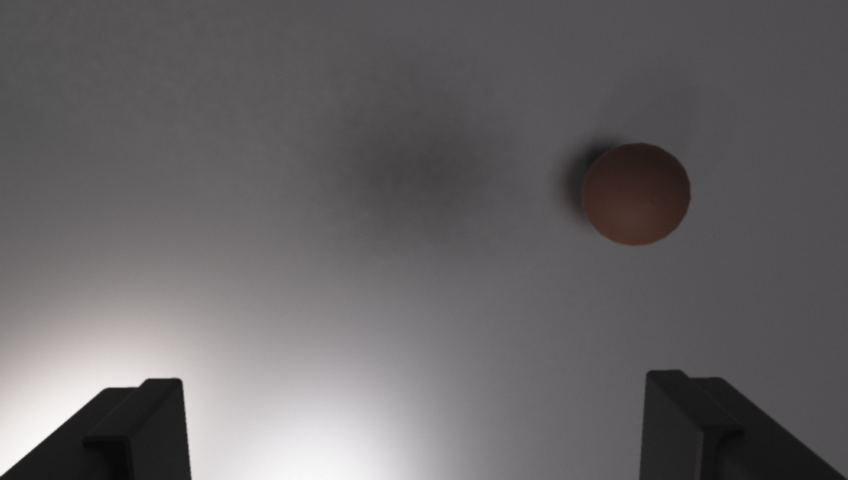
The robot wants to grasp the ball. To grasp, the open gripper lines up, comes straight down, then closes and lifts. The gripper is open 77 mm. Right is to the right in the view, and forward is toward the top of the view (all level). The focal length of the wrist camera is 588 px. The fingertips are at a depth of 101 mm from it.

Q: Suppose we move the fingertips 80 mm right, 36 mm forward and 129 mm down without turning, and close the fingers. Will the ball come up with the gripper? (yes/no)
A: yes

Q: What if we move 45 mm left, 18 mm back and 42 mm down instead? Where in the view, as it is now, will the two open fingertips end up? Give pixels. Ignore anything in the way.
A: (71, 424) and (387, 419)

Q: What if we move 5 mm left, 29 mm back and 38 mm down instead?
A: (235, 471) and (552, 465)
